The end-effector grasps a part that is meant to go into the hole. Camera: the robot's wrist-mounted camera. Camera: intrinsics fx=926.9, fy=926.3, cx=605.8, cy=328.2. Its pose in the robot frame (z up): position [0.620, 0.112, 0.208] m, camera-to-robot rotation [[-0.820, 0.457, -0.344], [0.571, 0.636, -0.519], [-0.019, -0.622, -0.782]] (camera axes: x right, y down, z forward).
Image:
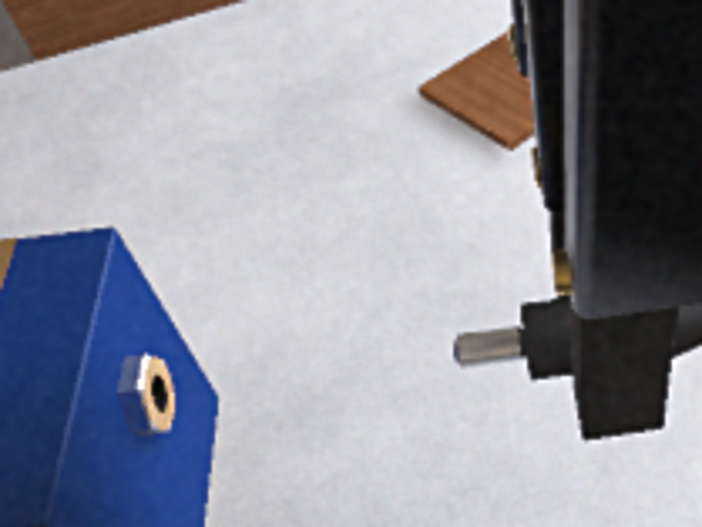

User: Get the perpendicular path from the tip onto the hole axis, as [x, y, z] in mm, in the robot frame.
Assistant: [0.0, 0.0, 0.0]
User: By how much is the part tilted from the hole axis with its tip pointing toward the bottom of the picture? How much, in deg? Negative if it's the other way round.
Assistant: 0
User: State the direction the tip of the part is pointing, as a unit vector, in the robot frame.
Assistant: [0.89, -0.45, -0.03]
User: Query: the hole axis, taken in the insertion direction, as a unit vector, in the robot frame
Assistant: [0.90, -0.43, 0.00]
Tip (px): [455, 352]
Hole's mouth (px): [159, 393]
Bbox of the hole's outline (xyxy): [151, 373, 167, 413]
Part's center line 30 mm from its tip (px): [646, 325]
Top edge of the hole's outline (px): [156, 373]
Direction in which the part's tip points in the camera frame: [-0.99, 0.14, -0.05]
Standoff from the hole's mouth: 44.5 mm
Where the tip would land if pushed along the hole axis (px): [159, 393]
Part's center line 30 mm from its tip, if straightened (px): [645, 325]
